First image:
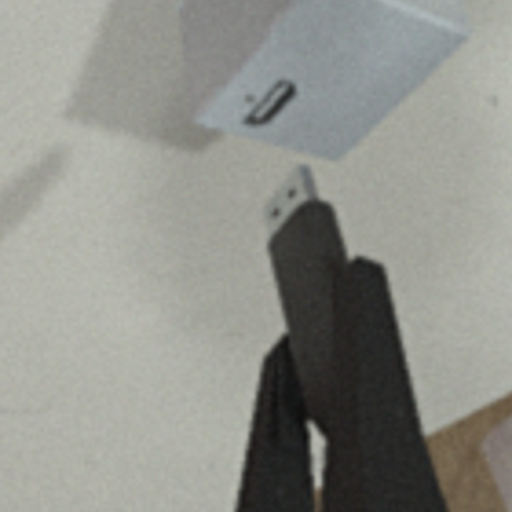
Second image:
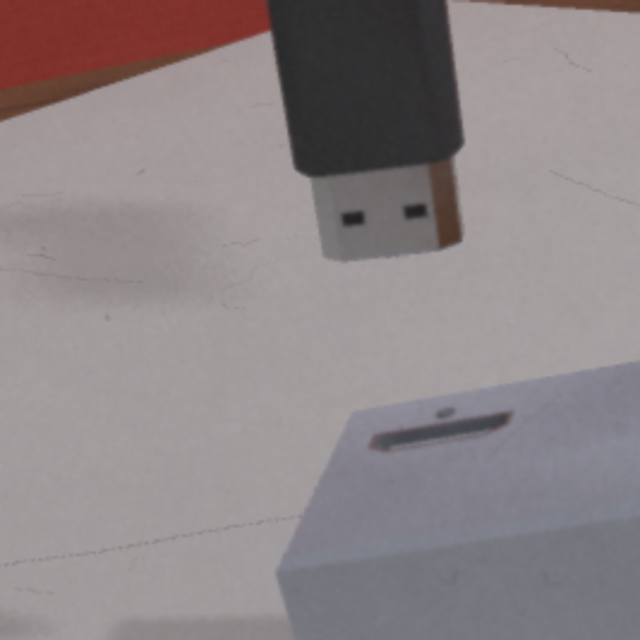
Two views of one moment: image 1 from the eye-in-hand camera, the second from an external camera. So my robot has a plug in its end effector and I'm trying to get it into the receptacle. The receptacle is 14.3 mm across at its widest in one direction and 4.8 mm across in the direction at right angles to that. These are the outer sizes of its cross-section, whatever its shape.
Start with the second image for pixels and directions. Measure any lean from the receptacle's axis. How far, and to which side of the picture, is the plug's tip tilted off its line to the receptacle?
5° to the left

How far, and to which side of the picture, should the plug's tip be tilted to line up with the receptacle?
5° to the right

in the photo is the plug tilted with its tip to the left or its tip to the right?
left
